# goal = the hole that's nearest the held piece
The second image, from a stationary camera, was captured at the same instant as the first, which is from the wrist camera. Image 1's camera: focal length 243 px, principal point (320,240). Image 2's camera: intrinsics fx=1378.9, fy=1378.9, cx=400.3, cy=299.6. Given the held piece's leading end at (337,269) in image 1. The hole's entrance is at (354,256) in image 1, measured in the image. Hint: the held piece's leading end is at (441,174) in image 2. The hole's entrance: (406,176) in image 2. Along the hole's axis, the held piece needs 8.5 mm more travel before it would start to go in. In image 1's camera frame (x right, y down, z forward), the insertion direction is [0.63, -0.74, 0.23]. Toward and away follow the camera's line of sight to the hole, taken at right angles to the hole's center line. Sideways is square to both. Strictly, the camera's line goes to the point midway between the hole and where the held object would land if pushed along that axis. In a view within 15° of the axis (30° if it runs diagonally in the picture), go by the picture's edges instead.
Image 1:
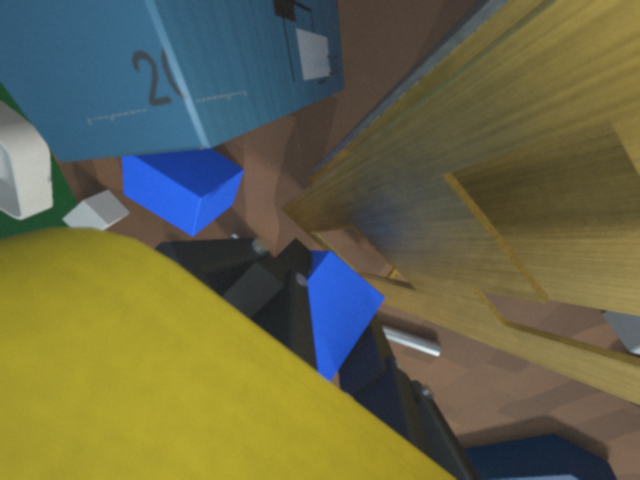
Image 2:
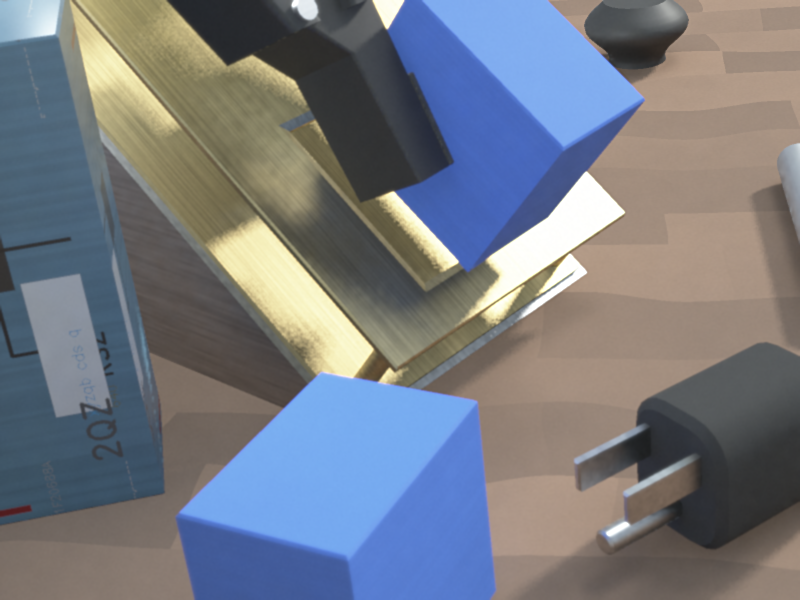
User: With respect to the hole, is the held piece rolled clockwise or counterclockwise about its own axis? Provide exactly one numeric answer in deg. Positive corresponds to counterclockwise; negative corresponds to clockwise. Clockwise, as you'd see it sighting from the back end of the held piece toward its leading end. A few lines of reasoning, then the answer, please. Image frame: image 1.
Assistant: Across its leading end, its midline runs from (314,250) to (359,288)
Matched to the hole, that would run from (315,250) to (359,287)
So it's rolled about 1° counterclockwise
=> 1
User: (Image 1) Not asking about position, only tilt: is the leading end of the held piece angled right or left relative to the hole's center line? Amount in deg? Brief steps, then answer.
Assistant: Leading end at (337,269)
20 mm back along its center line: (312,304)
If it were straight, that would be at (310,303)
The difference has a component of 1.7 px right
At about 2.24 px/mm, that's 1.7 / 2.24 = 0.8 mm
Its back end leans asin(0.8 / 20) = 2° that way, so its leading end points left
=> 2 deg left
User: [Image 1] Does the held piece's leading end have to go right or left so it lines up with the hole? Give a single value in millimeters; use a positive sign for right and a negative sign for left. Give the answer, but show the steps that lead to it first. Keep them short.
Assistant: Leading end at (337,269), hole at (354,256)
Gap along the axis ≈ 8.5 mm
Pushed straight in, it lands at (348,255)
Its miss has a component of 4.9 px left
Scale that way ≈ 2.17 px/mm
Offset = 4.9 / 2.17 = 2.3 mm
=> 2.3
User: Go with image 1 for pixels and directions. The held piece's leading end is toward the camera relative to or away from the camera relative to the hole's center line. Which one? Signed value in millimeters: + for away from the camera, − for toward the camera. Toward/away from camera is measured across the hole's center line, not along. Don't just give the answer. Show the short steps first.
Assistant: Image 1: leading end at (337,269), hole at (354,256)
Image 2: leading end at (441,174), hole at (406,176)
Let g be the gap along the axis, d the offset away from image 1's camera, and s the offset to the right in image 1
s ≈ -2.2 mm
In image 1 it looks 9.8 mm out along the axis: 0.96 g + 0.27 d = 9.8
In image 2 it looks 6.0 mm across the axis (right is positive): 1.0 d - 0.03 s = 6.0
Solving: g = 8.5 mm, d = 5.9 mm
=> 5.9
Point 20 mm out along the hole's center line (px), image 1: (327,291)
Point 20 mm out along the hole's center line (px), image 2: (443,120)
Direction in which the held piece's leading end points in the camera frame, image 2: [-0.41, 0.55, 0.73]
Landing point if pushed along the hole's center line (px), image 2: (425,197)
